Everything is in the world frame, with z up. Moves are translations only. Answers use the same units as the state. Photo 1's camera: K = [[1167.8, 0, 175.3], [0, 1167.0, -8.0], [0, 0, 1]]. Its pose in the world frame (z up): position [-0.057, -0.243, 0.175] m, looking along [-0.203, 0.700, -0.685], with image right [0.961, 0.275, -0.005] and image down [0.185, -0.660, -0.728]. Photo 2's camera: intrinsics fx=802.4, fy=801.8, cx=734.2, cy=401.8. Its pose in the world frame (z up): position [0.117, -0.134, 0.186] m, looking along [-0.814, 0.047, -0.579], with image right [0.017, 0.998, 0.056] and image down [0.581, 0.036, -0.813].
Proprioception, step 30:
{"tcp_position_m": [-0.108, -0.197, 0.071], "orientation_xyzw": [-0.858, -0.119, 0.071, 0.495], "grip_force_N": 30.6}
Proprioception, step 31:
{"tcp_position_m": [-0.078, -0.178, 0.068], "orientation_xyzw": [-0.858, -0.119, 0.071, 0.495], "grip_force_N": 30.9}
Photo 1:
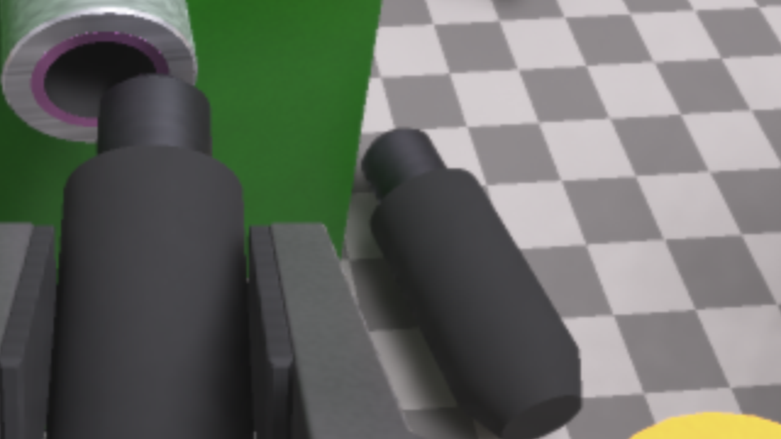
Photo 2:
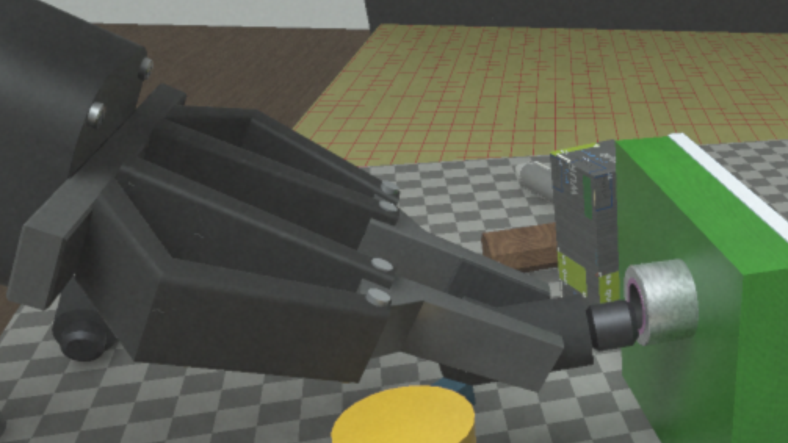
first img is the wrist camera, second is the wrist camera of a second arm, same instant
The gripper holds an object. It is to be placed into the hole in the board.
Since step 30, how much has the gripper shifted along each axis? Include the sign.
[0.030, 0.019, -0.003]
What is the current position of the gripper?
[-0.078, -0.178, 0.068]
